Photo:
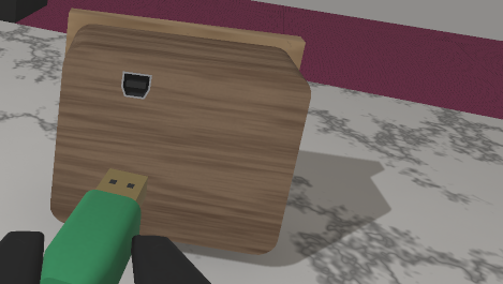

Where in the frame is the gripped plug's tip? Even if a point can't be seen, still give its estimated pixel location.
(127, 188)
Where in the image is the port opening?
(135, 85)
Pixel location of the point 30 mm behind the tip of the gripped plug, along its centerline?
(79, 272)
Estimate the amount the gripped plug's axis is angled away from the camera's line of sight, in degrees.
29 degrees
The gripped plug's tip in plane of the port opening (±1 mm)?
No
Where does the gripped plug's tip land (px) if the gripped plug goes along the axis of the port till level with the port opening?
(137, 69)
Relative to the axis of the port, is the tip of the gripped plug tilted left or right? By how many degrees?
Right, 12 degrees
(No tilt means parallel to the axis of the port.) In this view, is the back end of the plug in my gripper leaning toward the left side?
Yes
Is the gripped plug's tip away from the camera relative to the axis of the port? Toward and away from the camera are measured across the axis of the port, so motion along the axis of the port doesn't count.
No
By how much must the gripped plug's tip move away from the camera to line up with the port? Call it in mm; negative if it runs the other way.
5
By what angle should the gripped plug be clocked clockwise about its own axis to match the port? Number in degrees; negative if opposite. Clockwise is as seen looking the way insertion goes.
2
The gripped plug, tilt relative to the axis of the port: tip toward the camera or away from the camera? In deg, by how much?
Away, 5 degrees
